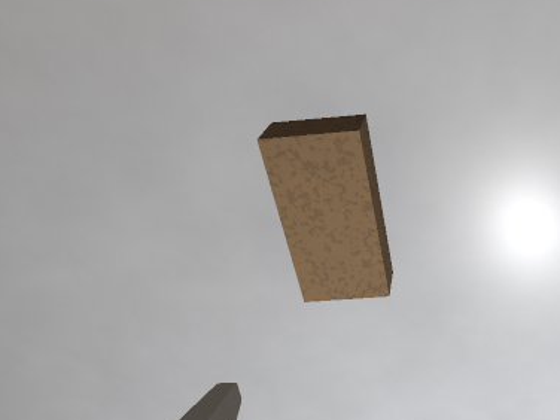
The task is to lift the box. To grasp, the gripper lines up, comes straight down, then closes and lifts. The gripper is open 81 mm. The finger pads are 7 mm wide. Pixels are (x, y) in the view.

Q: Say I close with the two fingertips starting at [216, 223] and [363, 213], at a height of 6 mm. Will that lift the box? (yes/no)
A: no
